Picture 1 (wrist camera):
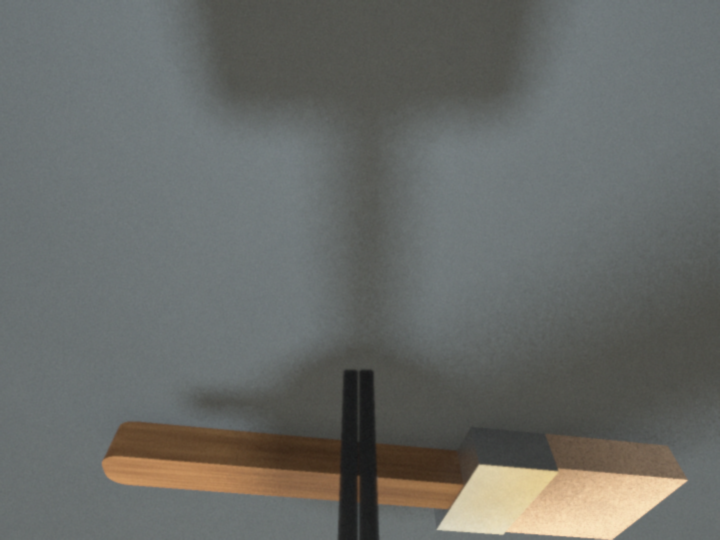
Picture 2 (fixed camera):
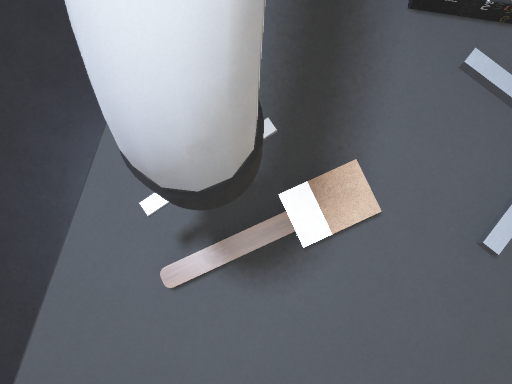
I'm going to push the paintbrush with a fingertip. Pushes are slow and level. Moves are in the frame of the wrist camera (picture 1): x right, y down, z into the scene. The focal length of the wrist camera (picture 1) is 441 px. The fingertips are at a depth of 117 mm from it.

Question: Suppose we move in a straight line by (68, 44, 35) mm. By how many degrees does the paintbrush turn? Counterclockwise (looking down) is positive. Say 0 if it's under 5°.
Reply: -16

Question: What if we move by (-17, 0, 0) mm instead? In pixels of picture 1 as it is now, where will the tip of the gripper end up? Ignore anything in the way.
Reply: (295, 381)

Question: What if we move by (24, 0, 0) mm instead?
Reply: (447, 381)

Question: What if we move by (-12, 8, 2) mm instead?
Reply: (315, 407)
